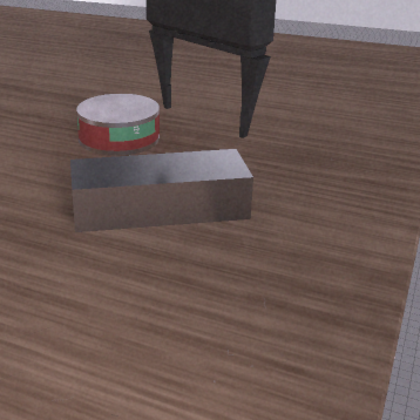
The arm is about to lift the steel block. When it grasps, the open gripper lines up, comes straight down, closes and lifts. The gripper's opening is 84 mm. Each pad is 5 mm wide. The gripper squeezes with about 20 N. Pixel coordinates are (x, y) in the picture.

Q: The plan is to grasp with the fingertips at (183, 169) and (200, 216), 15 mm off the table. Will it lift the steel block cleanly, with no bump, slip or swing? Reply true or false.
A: false
